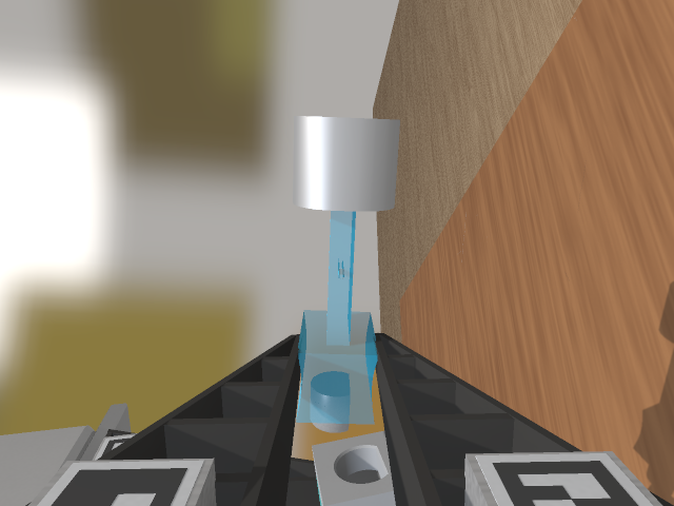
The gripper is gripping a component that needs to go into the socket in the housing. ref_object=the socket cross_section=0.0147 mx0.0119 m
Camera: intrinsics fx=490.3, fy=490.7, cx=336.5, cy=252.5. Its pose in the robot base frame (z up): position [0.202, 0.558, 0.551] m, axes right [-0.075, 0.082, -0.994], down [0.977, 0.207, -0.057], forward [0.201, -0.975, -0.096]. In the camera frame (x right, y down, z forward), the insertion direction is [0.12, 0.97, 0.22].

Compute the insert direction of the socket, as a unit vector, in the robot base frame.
[0.98, 0.00, -0.19]

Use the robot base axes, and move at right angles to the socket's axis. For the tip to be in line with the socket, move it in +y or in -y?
+y

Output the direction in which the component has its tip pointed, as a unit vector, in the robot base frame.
[1.00, -0.05, -0.04]

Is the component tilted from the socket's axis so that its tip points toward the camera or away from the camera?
away

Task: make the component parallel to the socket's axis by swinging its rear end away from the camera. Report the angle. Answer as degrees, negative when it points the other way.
3

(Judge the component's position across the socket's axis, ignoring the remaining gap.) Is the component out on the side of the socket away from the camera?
Yes

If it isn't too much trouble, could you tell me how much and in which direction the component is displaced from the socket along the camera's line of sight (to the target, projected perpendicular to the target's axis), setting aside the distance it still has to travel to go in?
4.2 mm away from the camera

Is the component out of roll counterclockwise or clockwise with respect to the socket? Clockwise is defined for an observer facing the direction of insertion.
clockwise

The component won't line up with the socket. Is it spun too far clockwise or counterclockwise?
It's spun 9° too far clockwise.

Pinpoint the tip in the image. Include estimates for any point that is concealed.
(334, 418)

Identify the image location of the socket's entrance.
(363, 463)

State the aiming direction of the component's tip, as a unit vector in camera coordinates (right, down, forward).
[-0.04, 0.97, 0.26]

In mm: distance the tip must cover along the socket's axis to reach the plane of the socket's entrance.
11.4 mm

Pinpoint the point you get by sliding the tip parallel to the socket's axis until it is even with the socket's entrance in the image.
(339, 456)

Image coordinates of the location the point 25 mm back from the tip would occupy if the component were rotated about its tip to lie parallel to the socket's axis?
(322, 330)
